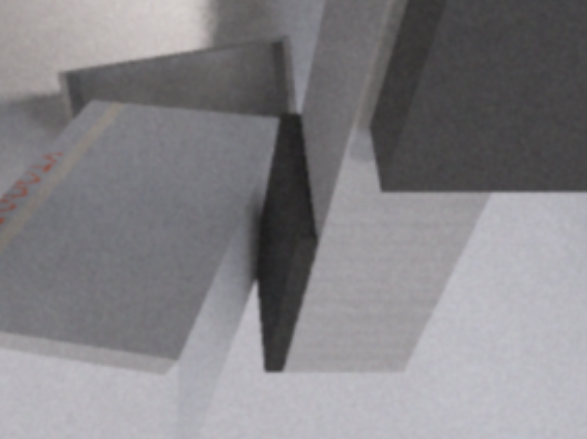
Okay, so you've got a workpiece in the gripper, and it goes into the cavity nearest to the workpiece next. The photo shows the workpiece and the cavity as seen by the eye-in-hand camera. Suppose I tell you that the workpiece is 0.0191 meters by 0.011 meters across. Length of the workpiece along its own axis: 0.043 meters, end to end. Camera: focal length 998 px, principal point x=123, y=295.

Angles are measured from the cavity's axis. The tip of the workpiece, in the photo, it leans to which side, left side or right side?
right

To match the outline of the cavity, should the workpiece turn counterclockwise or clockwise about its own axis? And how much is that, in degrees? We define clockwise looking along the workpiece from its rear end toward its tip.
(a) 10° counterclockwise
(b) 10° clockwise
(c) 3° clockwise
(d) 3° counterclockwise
a

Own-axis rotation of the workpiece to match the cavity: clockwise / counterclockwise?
counterclockwise

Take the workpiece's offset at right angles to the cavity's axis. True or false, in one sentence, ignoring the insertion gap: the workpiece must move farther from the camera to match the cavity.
False, it must not move farther from the camera.

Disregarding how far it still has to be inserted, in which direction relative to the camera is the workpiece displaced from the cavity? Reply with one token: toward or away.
away

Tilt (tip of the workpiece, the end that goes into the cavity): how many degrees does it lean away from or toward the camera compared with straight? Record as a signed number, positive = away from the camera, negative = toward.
-2°
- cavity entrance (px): x=182, y=127
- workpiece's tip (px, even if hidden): x=186, y=159
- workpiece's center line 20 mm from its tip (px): x=129, y=251
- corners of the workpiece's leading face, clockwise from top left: x=101, y=105, x=277, y=122, x=271, y=212, x=103, y=192
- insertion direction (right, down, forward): [0.02, -0.45, 0.89]
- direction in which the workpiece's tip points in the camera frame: [0.29, -0.50, 0.82]
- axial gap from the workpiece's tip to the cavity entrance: 5.7 mm
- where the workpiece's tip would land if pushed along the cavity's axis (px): x=184, y=141
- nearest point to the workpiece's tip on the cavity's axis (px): x=184, y=144
